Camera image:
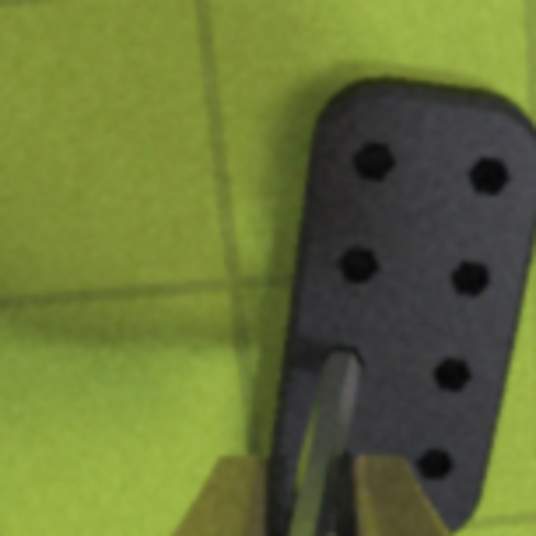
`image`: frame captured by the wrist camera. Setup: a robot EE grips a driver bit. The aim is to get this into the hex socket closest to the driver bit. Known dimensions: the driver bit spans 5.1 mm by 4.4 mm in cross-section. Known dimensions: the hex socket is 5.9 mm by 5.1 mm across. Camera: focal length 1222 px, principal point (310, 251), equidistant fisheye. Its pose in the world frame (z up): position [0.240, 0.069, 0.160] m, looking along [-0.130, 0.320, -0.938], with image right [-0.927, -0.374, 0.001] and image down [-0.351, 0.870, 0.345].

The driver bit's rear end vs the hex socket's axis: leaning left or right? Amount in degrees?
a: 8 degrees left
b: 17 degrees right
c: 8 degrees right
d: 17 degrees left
a
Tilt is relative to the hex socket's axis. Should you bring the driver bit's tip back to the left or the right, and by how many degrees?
The left, 8°
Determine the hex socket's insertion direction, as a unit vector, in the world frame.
[0.00, 0.00, -1.00]
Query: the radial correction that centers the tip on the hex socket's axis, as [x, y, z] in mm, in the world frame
[-0.2, -0.1, 0.0]
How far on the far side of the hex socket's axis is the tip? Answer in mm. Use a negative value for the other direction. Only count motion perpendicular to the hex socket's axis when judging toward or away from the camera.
0
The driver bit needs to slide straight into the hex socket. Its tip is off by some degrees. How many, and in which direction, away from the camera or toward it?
5 degrees, toward the camera.
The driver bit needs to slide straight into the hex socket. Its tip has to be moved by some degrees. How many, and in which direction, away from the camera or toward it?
5 degrees, away from the camera.
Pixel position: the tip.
(342, 364)
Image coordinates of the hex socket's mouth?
(343, 363)
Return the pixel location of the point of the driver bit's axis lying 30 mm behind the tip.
(313, 496)
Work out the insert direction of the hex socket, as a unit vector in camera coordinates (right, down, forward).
[0.00, -0.35, 0.94]
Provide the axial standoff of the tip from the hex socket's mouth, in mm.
0 mm
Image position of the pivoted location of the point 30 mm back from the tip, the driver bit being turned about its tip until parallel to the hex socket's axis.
(348, 476)
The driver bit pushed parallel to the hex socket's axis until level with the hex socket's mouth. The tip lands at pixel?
(342, 363)
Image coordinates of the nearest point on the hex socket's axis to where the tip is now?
(343, 364)
